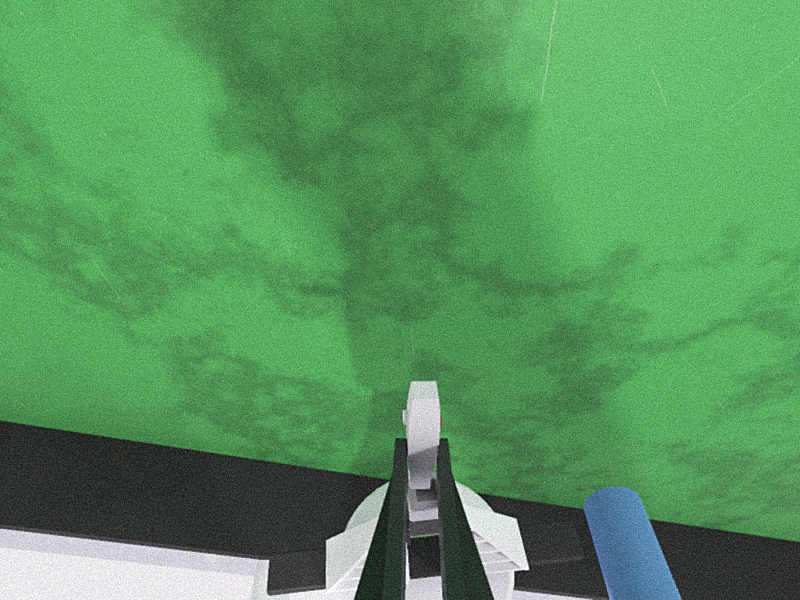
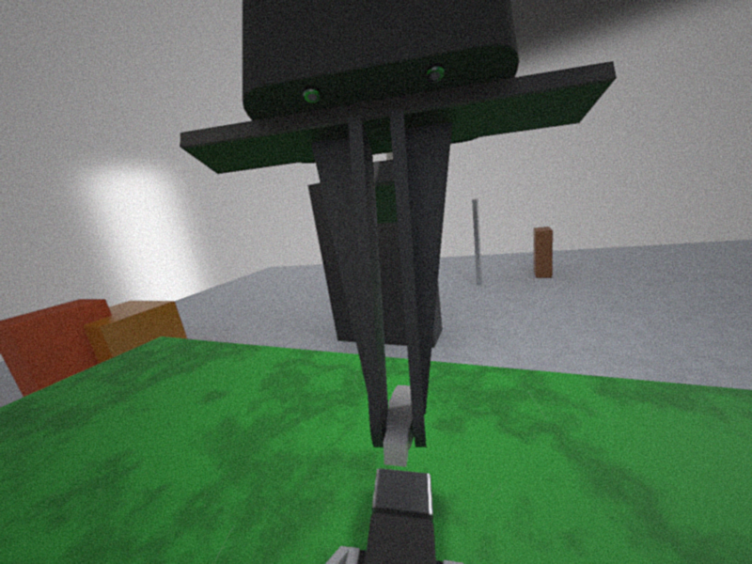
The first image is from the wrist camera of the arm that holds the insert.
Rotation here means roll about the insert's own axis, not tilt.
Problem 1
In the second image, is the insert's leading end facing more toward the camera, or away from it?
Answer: Toward
